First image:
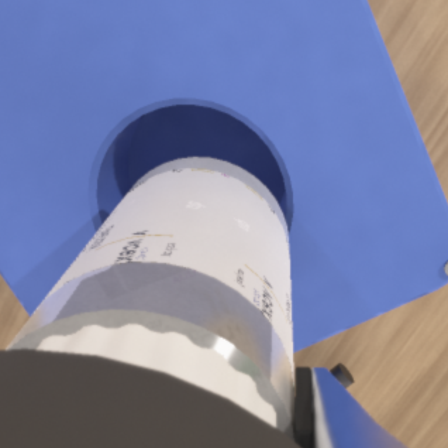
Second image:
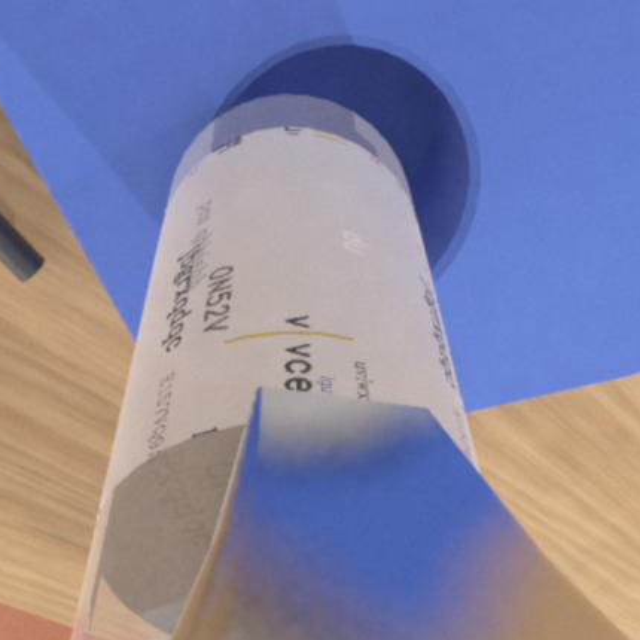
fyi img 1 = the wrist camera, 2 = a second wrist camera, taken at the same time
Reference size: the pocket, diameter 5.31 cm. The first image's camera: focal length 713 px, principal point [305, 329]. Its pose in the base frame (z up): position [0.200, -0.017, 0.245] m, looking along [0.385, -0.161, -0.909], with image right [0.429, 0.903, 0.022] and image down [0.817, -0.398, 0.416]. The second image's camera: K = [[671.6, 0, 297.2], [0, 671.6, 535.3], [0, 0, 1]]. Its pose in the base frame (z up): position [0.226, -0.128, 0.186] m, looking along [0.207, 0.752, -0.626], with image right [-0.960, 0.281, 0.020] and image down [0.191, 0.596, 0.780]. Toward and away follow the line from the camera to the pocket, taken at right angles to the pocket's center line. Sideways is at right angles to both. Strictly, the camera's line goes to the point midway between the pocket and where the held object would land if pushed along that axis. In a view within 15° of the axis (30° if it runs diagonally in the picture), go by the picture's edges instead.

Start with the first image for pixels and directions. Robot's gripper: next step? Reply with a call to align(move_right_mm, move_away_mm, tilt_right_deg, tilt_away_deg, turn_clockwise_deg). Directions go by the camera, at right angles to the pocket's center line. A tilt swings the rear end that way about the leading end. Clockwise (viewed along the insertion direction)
align(-6.8, -7.0, -1, 0, 0)

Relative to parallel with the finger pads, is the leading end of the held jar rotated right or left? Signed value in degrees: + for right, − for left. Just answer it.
-1.0
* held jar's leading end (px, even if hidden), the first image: [203, 242]
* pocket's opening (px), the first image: [191, 204]
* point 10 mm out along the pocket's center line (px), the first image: [186, 214]
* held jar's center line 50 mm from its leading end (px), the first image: [180, 315]
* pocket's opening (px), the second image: [337, 204]
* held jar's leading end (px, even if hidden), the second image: [290, 226]
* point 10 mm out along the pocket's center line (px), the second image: [340, 229]
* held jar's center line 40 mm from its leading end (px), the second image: [291, 349]
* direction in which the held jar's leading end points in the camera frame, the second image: [-0.01, -0.79, 0.62]
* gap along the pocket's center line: 5 mm
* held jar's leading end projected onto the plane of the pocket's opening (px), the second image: [289, 214]
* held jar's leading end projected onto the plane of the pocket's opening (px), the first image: [205, 236]
